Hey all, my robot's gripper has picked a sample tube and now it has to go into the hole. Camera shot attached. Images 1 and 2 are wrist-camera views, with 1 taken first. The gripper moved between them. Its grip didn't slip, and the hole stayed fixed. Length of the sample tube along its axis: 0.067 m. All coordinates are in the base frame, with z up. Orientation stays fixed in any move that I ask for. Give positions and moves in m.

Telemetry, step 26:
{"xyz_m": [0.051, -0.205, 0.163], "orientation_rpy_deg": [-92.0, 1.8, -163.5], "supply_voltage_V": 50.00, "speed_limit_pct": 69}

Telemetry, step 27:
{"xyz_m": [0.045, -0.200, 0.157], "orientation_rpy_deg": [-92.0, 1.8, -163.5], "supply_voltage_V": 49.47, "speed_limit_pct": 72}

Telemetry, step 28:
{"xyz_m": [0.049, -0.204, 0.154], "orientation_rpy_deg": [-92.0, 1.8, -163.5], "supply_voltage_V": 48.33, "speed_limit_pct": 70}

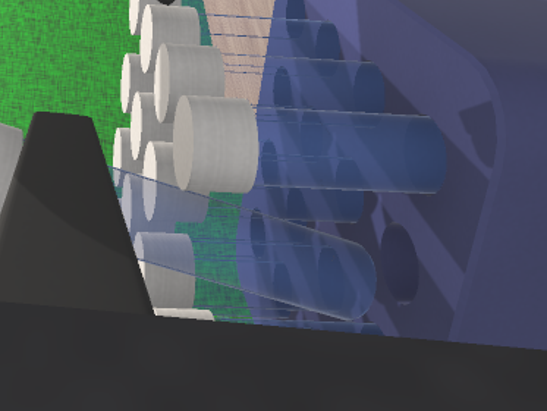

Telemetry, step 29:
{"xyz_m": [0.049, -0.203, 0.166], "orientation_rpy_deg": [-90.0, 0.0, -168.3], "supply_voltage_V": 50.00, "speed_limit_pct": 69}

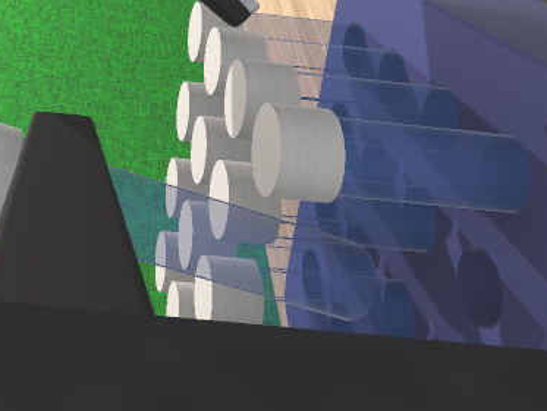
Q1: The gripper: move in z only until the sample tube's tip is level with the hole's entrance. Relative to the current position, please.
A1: [0.000, 0.000, -0.020]

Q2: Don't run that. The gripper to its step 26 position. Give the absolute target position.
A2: [0.051, -0.205, 0.163]

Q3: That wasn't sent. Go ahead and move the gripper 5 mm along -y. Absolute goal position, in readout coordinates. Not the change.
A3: [0.049, -0.208, 0.166]

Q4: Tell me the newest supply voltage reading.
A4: 50.00 V
